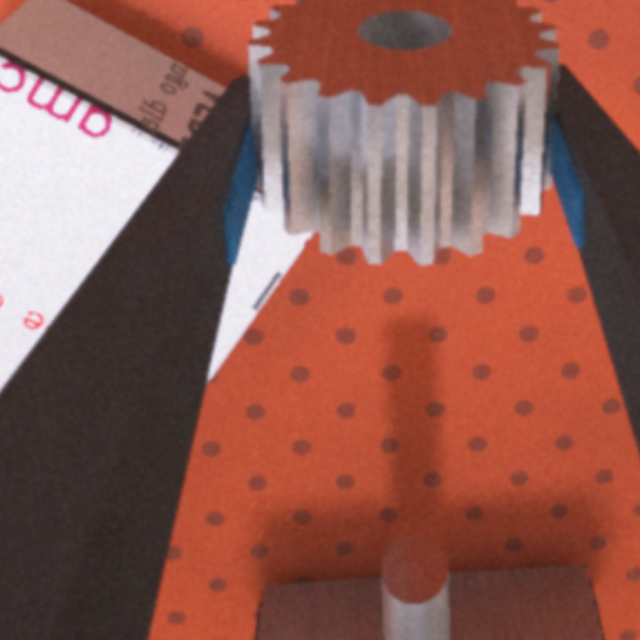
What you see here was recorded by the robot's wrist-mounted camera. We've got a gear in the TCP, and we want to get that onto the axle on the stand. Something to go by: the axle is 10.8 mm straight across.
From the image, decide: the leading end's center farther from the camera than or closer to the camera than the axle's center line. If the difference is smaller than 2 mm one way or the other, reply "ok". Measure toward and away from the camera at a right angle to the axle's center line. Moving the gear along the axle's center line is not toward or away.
ok
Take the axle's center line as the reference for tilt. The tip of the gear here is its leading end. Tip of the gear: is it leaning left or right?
Left.
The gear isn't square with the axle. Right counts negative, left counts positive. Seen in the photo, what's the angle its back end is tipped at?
-2°
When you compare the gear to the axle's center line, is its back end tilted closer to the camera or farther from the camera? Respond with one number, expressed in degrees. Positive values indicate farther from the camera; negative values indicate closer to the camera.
0
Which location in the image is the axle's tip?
(414, 567)
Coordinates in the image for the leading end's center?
(403, 164)
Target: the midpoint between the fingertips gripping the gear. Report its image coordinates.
(401, 89)
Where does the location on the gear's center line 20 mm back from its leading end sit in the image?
(404, 30)
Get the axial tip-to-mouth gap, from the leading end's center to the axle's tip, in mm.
73.1 mm
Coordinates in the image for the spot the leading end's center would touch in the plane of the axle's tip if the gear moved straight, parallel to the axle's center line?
(417, 567)
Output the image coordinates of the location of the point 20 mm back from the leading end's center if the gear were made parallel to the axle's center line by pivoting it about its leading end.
(399, 30)
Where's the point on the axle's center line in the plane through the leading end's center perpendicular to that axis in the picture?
(400, 164)
